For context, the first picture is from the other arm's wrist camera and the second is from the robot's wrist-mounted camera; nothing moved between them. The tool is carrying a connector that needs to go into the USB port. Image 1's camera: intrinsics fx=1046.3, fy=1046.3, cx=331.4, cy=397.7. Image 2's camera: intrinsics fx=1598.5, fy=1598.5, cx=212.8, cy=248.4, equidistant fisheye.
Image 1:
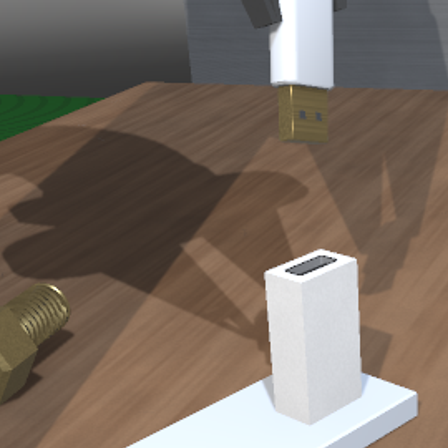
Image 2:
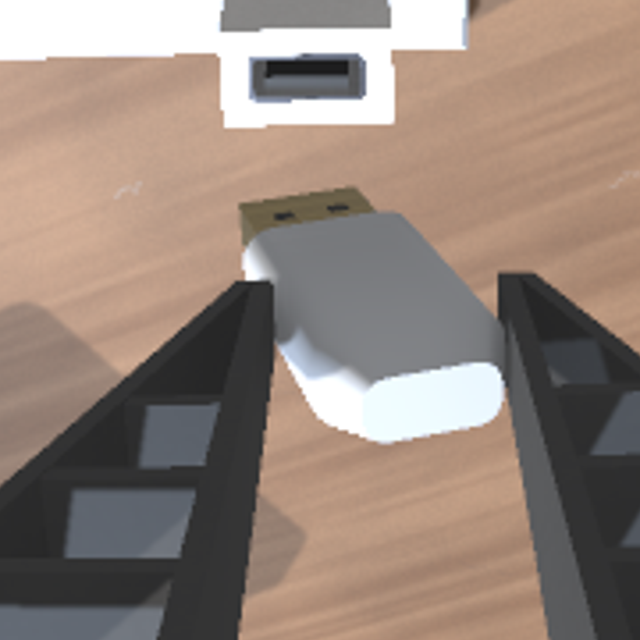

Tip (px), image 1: (304, 142)
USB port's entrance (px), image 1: (311, 265)
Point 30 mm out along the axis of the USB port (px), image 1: (304, 141)
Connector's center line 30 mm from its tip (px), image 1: (301, 5)
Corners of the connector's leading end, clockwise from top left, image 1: (278, 141), (292, 139), (328, 143), (314, 144)
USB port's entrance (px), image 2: (306, 78)
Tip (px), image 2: (299, 215)
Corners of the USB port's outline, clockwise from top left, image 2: (251, 60), (359, 58), (360, 96), (253, 97)
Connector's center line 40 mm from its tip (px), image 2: (419, 382)
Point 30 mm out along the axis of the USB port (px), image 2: (299, 216)
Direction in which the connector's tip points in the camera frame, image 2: [-0.18, -0.34, 0.92]
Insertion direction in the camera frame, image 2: [0.07, -0.55, 0.83]
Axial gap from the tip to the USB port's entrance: 2.99 cm
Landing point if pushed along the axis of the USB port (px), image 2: (306, 78)
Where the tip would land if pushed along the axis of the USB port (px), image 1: (311, 265)
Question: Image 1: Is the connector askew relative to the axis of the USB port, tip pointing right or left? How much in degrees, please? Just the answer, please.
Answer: Left, 2 degrees
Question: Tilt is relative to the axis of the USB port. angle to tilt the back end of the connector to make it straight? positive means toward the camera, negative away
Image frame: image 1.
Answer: +19°
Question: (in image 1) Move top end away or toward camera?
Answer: toward
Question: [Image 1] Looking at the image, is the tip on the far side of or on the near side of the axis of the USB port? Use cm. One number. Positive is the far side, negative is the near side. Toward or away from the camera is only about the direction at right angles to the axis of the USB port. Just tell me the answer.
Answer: 0.00
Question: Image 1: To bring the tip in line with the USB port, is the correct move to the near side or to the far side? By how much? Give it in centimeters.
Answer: 0.00 cm
